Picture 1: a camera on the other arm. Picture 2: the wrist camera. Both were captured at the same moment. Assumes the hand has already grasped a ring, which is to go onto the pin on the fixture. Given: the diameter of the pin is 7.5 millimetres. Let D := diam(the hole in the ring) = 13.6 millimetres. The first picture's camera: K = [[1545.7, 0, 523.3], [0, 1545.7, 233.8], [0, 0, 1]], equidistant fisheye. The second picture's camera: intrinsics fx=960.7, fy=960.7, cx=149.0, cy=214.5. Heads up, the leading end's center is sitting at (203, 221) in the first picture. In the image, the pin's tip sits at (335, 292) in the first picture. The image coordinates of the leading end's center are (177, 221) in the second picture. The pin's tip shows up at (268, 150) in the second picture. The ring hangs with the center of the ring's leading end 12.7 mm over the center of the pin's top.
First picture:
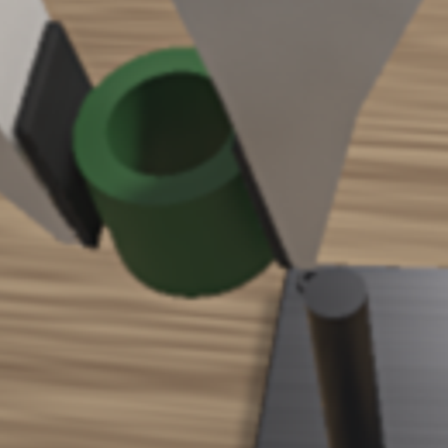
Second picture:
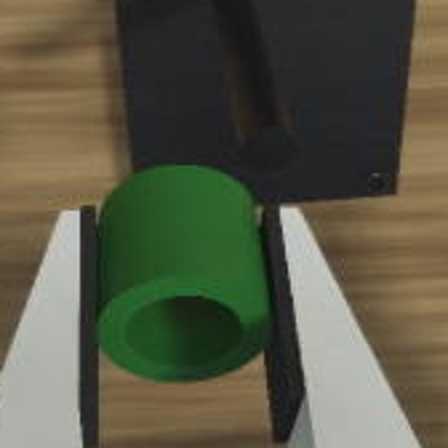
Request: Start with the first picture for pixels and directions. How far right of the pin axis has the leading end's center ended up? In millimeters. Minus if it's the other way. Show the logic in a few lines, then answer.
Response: Leading end at (203, 221), pin at (335, 292)
Gap along the axis ≈ 12.7 mm
Pushed straight on, it lands at (219, 295)
Its miss has a component of 114.5 px left
Scale that way ≈ 8.58 px/mm
Offset = 114.5 / 8.58 = 13.3 mm
Answer: -13.3

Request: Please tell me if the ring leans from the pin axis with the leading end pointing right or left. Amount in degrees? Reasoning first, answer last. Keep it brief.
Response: Leading end at (203, 221)
10 mm back along its center line: (185, 168)
If it were straight, that would be at (190, 157)
The difference has a component of 6.0 px left
At about 9.41 px/mm, that's 6.0 / 9.41 = 0.6 mm
Its tail end leans asin(0.6 / 10) = 3° that way, so its leading end points right
Answer: right, 3°

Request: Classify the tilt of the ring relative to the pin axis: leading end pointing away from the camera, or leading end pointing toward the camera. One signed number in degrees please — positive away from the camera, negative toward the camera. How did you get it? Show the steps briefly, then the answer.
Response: Leading end at (203, 221)
10 mm back along its center line: (185, 168)
If it were straight, that would be at (190, 157)
The difference has a component of 9.2 px toward the camera
At about 6.56 px/mm, that's 9.2 / 6.56 = 1.4 mm
Its tail end leans asin(1.4 / 10) = 8° that way, so its leading end points away from the camera
Answer: 8
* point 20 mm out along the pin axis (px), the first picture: (319, 170)
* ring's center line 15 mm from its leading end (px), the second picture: (182, 312)
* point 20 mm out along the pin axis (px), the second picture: (291, 240)
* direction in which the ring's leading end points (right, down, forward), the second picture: [-0.02, -0.72, 0.70]
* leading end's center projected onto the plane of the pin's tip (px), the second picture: (171, 165)

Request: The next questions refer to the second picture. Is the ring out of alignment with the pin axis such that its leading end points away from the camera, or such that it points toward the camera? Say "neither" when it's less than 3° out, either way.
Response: toward

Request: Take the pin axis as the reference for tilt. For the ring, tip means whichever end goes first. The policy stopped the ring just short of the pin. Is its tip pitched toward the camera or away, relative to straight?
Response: Its tip is pitched toward the camera.
